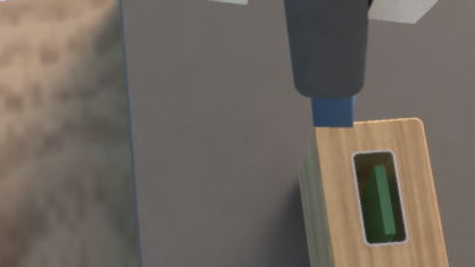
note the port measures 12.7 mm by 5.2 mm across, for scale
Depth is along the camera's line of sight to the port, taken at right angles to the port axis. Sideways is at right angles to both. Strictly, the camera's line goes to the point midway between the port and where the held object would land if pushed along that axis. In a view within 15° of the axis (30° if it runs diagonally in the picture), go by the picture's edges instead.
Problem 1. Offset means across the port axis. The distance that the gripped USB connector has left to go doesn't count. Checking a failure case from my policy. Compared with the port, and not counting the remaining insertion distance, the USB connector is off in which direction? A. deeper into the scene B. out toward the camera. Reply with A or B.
A
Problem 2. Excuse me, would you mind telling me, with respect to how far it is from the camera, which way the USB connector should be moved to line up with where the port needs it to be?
Nearer the camera
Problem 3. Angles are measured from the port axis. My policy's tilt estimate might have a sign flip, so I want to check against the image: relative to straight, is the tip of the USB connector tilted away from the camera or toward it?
The tip is tilted away from the camera.
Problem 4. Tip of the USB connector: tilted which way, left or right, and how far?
9° to the right
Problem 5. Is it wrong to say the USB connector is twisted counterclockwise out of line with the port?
Yes
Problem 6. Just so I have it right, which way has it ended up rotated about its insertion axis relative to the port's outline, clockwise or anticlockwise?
Clockwise
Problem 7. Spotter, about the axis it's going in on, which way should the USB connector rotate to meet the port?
Counterclockwise
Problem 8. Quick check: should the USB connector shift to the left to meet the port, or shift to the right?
It should shift to the right.
